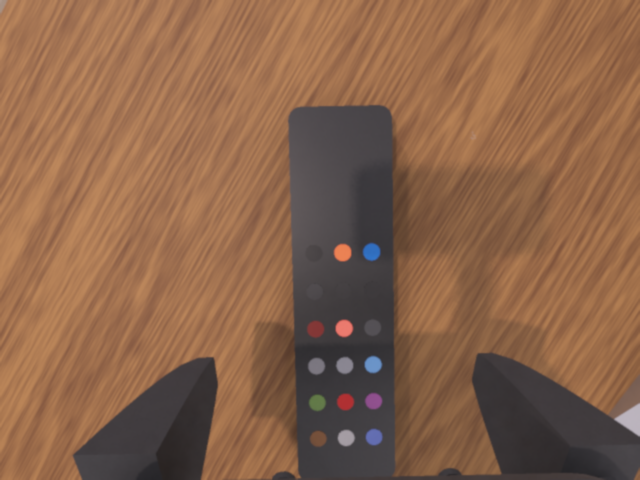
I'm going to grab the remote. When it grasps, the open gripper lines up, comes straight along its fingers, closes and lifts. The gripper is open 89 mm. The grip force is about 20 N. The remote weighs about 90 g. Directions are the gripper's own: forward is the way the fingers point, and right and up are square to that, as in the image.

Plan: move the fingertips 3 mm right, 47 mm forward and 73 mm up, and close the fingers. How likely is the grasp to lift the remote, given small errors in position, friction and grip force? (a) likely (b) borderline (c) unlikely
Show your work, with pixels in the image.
Open fingertips: (229, 131) and (465, 129)
Their height above the table: 28 mm
Way in: clear.
Between the pads: nothing. They close 10 mm short of it.
Answer: c

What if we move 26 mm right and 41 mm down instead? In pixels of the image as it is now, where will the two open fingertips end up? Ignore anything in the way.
(296, 451) and (525, 446)

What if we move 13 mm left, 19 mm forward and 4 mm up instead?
(192, 328) and (424, 325)

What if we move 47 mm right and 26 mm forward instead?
(347, 323) and (565, 319)

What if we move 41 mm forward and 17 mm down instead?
(240, 335) and (435, 332)

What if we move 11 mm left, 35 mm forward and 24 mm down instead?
(216, 357) and (413, 354)

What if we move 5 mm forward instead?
(220, 360) and (469, 356)
